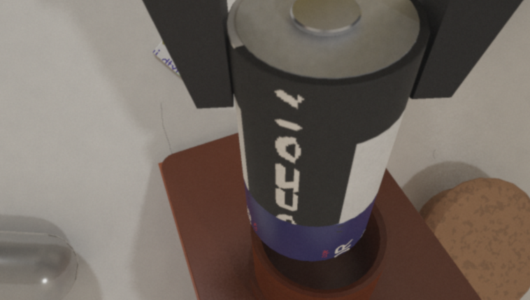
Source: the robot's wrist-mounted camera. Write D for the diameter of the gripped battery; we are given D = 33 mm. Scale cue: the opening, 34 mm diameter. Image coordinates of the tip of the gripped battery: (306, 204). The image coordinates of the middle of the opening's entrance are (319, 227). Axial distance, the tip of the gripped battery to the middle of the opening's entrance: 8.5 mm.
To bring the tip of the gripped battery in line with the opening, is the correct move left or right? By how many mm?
Right, 4.3 mm
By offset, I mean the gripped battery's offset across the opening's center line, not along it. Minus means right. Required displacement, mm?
-4.3 mm
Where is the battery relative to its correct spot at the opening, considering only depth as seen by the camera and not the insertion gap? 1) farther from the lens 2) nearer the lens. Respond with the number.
1
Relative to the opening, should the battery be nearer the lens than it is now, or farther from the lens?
Nearer
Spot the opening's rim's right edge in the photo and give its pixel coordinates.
(381, 238)
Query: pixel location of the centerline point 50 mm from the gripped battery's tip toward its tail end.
(320, 66)
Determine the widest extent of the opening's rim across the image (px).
122 px
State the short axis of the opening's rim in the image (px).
107 px
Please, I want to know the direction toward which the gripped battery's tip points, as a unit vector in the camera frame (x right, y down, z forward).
[0.07, 0.64, 0.77]
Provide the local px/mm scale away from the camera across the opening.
3.2
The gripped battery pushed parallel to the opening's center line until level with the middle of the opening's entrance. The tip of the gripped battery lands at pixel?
(305, 219)
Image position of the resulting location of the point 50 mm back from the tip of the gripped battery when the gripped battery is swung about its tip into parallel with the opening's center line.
(320, 66)
